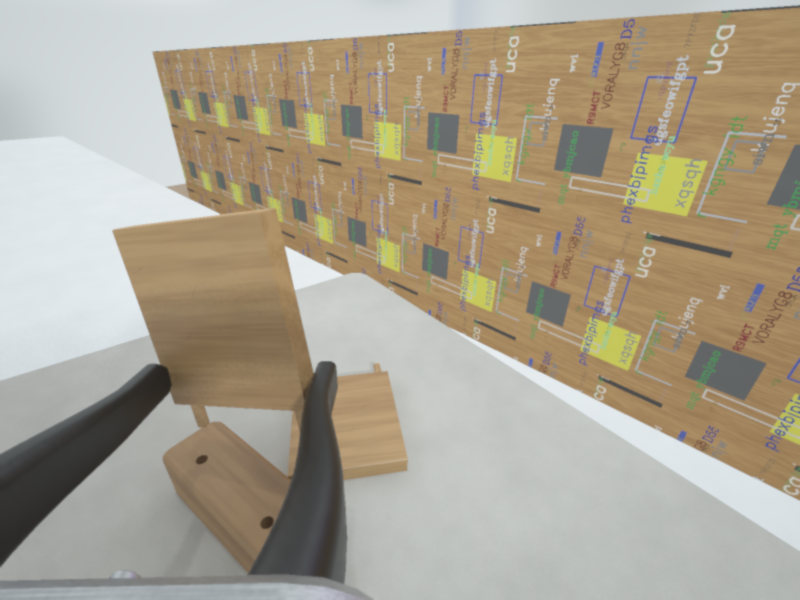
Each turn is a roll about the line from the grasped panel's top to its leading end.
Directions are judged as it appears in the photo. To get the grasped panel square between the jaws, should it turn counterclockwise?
Yes
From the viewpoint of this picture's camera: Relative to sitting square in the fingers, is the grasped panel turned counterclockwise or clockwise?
Clockwise
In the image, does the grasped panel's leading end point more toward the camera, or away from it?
Away
